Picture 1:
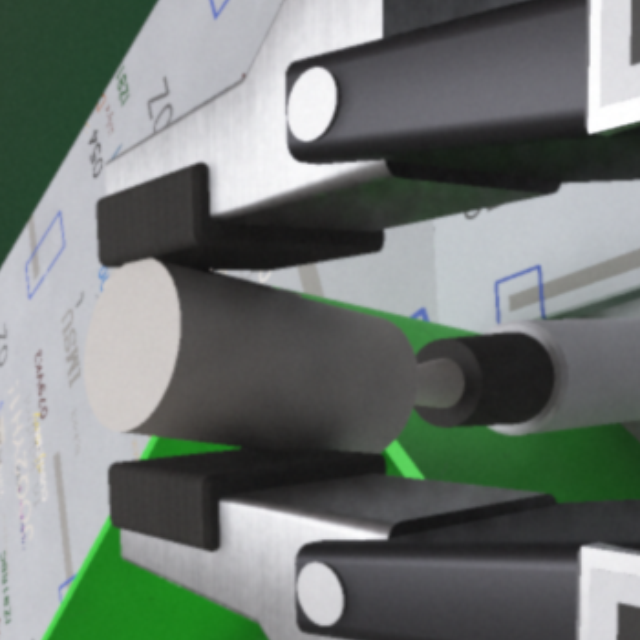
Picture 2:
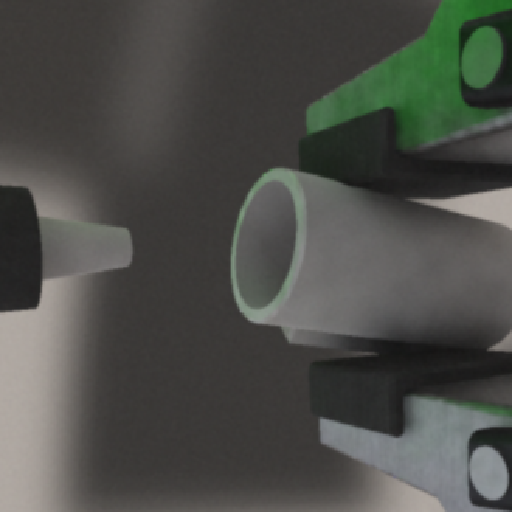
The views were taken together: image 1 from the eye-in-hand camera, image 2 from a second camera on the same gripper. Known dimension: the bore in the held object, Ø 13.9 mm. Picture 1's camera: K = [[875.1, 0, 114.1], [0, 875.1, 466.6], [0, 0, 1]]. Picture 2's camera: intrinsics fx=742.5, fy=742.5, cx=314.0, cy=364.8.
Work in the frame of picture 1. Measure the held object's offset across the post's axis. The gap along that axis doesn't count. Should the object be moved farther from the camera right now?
Yes
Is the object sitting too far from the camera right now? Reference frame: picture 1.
No
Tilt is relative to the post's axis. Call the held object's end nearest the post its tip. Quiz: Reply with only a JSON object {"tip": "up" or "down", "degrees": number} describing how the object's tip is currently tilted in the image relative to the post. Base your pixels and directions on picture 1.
{"tip": "down", "degrees": 10}
